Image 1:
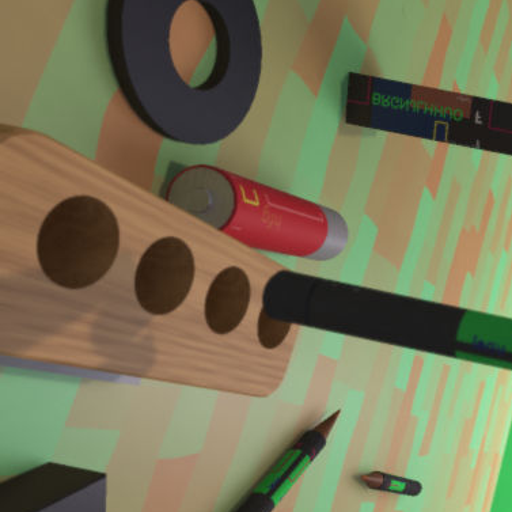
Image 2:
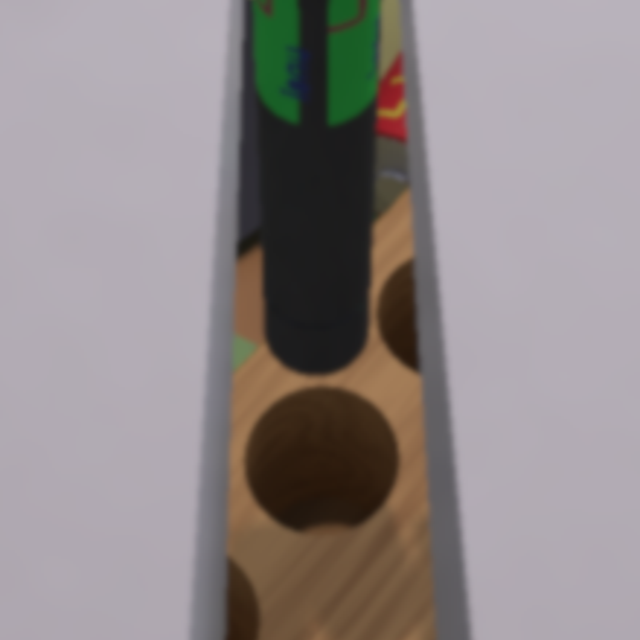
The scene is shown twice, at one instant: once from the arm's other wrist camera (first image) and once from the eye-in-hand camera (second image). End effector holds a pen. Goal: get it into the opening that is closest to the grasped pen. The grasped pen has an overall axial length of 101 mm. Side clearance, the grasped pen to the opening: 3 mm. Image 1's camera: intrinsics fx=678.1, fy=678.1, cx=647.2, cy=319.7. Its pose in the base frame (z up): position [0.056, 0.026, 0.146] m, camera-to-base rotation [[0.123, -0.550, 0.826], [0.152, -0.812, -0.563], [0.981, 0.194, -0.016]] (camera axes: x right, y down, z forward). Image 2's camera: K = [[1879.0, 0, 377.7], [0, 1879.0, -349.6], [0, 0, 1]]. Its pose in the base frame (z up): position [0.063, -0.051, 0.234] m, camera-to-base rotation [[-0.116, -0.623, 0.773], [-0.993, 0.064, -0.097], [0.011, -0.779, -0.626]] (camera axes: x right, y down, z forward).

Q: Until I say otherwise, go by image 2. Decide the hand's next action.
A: It's lined up and straight, so push it straight in.
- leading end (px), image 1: (274, 293)
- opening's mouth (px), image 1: (166, 276)
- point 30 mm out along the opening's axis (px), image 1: (310, 304)
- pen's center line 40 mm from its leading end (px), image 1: (467, 334)
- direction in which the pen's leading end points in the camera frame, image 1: [-0.98, -0.21, 0.02]
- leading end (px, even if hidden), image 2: (316, 333)
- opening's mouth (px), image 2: (321, 458)
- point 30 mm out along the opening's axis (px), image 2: (319, 295)
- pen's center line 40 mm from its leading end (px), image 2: (317, 71)
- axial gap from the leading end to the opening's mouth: 0.022 m
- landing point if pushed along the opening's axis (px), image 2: (318, 449)
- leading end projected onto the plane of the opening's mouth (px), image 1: (169, 272)
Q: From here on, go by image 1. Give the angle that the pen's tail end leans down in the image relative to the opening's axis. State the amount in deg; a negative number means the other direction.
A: 1
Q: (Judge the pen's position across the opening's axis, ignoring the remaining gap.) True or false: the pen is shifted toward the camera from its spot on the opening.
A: False
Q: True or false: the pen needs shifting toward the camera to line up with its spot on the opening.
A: True
